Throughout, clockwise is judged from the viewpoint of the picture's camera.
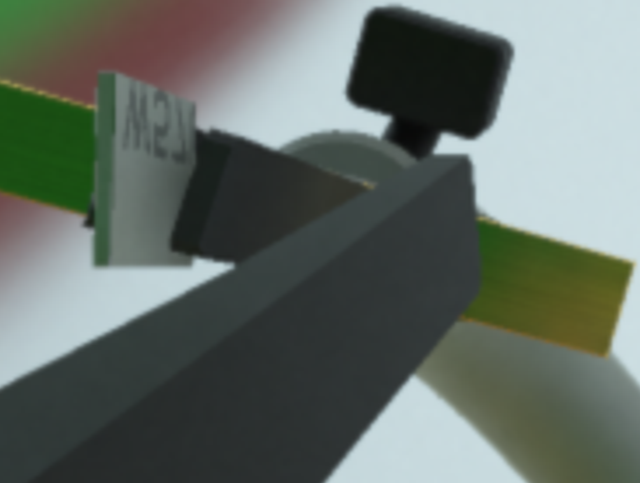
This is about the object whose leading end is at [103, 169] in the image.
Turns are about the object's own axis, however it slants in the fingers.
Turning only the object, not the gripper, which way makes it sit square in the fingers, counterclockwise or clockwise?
clockwise
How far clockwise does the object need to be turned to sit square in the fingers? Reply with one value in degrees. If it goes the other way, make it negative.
16.1
